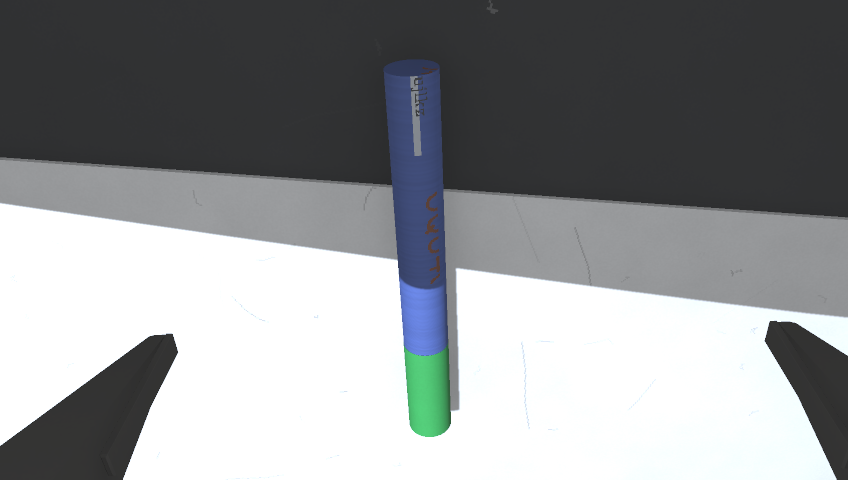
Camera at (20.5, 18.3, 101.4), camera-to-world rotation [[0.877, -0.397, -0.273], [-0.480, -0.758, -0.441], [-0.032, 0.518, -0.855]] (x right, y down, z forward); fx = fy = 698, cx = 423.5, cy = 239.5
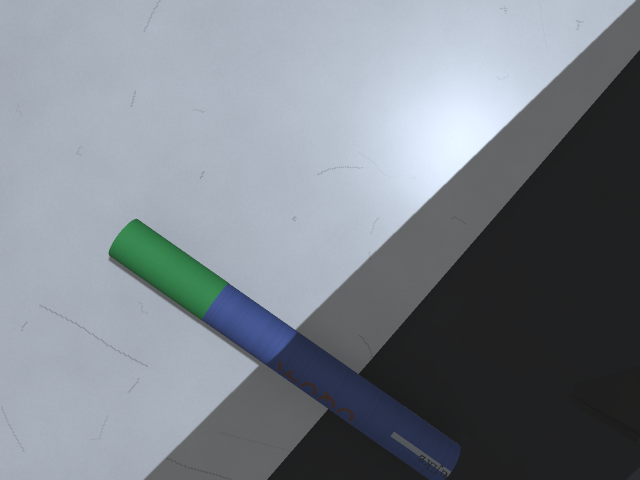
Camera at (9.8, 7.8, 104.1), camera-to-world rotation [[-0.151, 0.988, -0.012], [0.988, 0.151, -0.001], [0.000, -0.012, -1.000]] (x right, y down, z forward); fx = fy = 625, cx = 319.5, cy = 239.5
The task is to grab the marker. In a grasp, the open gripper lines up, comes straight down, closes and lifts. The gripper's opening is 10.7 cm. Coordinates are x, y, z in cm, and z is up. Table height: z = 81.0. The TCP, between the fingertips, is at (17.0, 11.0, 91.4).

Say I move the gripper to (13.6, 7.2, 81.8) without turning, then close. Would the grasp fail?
No.

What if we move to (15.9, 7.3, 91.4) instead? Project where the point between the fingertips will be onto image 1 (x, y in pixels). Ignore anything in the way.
(497, 477)

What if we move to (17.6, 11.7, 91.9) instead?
(476, 316)

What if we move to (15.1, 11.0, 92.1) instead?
(372, 397)

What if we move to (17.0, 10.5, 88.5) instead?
(471, 266)

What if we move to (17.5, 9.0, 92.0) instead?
(537, 423)
